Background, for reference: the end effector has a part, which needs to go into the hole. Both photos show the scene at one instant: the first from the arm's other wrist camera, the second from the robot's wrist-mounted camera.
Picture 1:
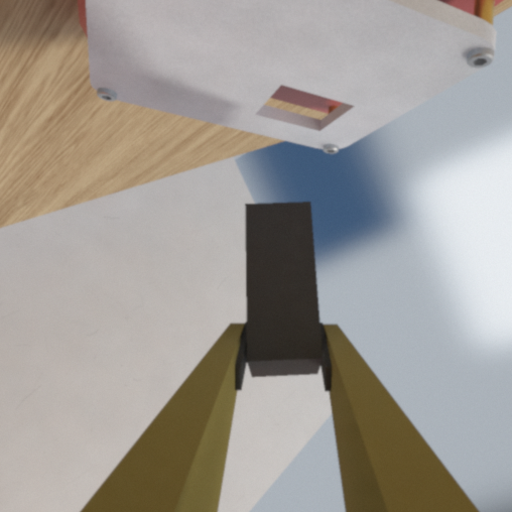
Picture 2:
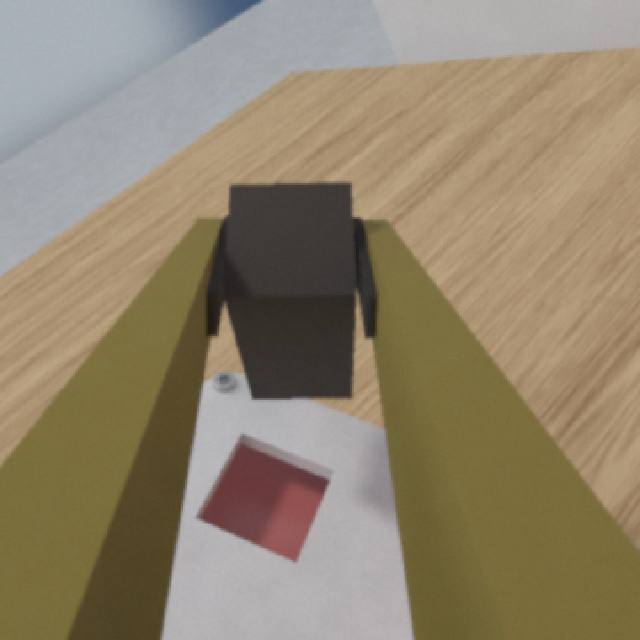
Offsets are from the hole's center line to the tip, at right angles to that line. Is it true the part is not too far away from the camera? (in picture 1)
No
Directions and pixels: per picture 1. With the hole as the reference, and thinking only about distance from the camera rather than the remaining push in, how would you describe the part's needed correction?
Closer to the camera
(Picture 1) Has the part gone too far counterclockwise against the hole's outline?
Yes
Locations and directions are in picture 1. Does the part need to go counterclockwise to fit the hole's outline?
No
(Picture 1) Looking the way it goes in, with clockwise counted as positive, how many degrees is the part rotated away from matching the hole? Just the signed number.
-22
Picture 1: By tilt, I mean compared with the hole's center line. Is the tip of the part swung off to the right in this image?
No.
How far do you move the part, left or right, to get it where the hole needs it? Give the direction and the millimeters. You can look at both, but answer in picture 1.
5.2 mm right
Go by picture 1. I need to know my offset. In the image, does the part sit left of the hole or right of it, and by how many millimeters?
Left of it, 5.2 mm
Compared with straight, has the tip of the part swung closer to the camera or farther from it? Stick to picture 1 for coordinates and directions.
farther
